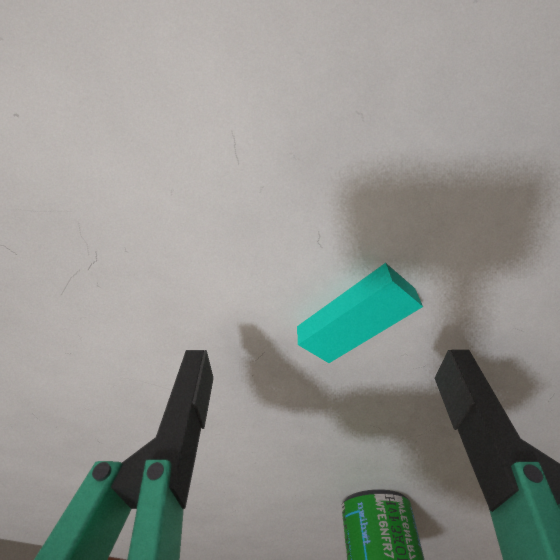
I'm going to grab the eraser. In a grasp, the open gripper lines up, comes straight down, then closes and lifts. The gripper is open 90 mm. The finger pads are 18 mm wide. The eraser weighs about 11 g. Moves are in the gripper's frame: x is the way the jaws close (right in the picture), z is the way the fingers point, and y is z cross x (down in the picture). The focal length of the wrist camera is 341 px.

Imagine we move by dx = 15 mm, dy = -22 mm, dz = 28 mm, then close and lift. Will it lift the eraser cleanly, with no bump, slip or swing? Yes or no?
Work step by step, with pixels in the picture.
Open fingertips: (250, 275) and (469, 273)
Their height above the table: 6 mm
Way in: clear.
The fingers overlap it by 6 mm from their tips.
They meet a corner or a slope.
That's too steep for friction to hold.
Answer: No
